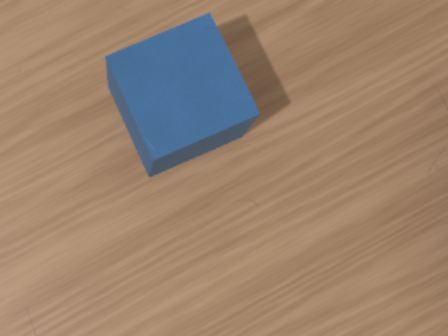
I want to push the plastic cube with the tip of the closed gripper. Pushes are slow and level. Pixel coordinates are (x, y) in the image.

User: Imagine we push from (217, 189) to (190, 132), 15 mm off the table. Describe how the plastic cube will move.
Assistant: It slides along with almost no turn.
